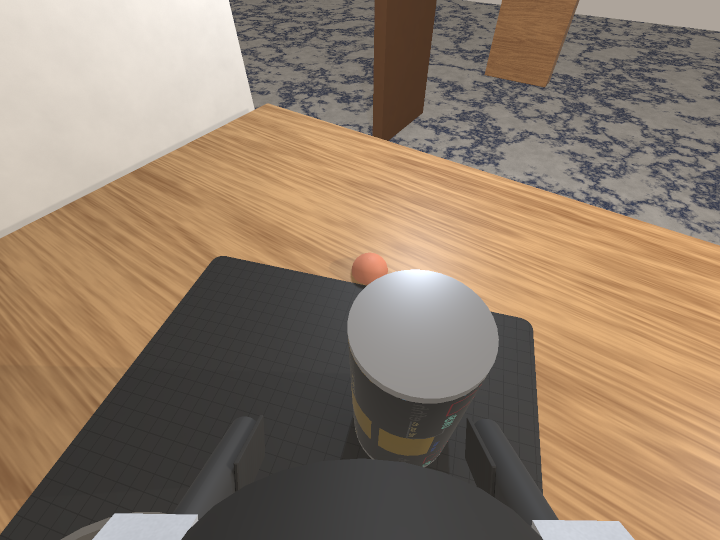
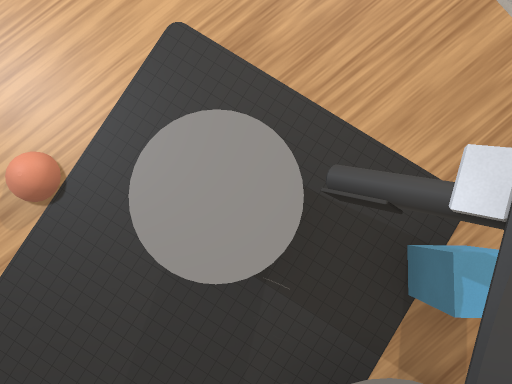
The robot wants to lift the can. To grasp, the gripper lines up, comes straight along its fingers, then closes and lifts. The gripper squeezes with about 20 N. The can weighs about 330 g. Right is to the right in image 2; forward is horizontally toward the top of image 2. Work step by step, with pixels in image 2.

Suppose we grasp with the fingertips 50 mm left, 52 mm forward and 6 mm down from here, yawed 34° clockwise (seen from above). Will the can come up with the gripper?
Open fingertips: [108, 219] and [253, 106]
Their height above the table: 104 mm
Way in: clear.
The fingers overlap it by 38 mm from their tips.
Width at the pads: 66 mm
Once gripped, the pads press on it head-on.
Weight: about 330 g
Center of mass: [228, 202]
The pads can hold that.
Answer: Yes
